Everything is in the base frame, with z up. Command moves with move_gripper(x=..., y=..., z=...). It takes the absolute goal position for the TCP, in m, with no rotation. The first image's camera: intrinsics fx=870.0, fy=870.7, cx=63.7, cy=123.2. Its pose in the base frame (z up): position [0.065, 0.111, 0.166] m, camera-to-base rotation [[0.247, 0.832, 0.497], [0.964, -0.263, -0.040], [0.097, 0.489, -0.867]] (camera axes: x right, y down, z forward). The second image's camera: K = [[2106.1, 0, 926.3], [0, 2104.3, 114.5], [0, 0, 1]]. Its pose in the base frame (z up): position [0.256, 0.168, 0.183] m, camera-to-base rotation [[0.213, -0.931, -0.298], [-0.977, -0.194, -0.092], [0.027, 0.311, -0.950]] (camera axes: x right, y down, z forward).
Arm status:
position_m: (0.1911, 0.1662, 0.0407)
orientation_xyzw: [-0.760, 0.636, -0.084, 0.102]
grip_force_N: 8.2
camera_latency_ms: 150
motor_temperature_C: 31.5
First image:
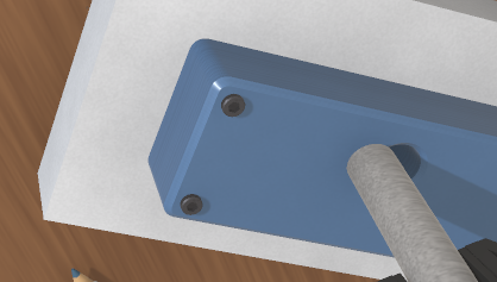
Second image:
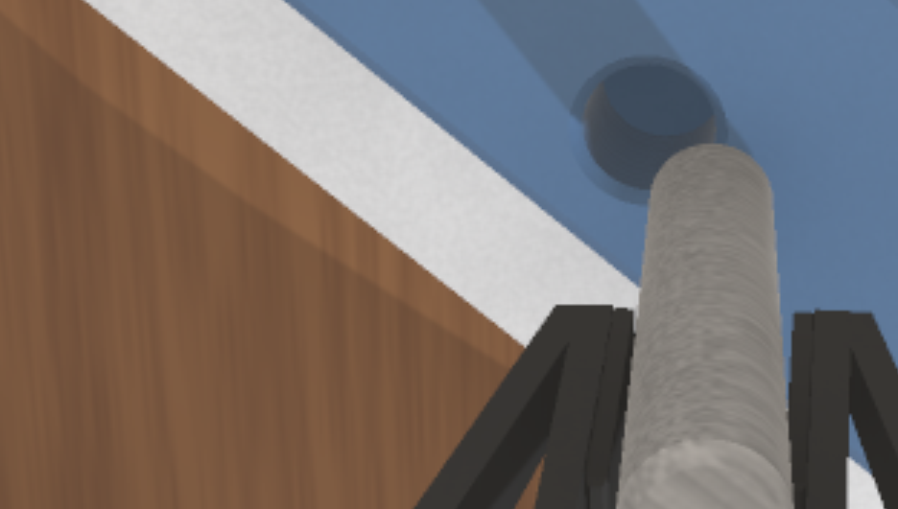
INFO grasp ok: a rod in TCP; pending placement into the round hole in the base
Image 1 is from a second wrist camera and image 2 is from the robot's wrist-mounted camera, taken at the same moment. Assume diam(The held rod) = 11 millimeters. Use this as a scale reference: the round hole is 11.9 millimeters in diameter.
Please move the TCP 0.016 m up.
move_gripper(x=0.1911, y=0.1662, z=0.0567)
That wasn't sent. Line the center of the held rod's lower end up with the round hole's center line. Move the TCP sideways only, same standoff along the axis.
move_gripper(x=0.1960, y=0.1729, z=0.0407)
